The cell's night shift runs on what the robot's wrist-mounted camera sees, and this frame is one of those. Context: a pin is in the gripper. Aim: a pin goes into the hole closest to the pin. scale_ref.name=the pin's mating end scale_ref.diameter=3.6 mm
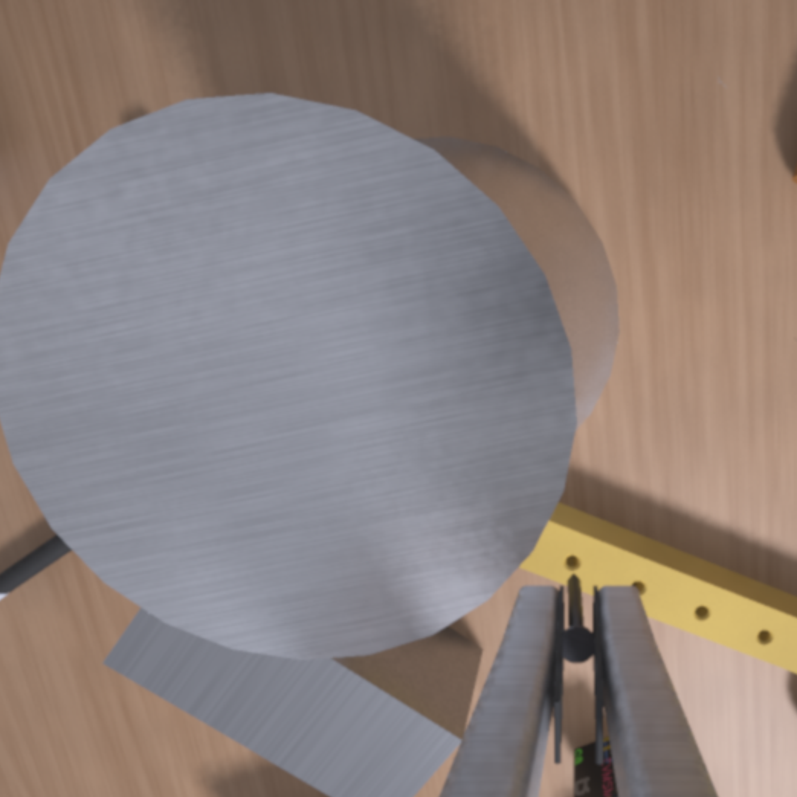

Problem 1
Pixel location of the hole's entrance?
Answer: [572, 562]
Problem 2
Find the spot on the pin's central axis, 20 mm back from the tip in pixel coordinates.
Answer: [575, 607]
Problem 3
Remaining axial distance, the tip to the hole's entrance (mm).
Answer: 18.9 mm
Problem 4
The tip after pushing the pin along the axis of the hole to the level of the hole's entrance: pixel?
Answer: [573, 540]
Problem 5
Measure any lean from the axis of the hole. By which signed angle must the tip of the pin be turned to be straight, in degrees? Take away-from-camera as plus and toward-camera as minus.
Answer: -8°
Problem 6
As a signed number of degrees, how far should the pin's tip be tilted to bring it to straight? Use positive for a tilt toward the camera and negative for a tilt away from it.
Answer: +8°
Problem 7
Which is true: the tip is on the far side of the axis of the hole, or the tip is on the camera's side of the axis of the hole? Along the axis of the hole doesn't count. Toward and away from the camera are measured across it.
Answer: Camera's side
